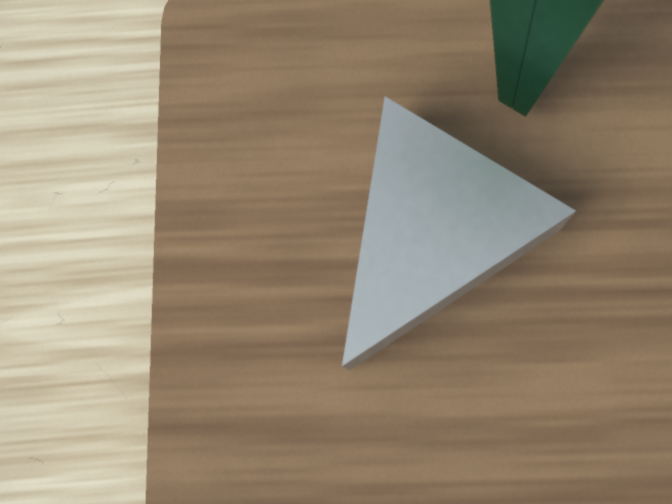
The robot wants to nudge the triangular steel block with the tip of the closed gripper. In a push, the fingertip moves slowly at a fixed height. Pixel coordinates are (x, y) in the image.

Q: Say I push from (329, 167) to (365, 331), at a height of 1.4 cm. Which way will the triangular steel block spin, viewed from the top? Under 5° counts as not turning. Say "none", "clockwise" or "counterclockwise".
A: counterclockwise
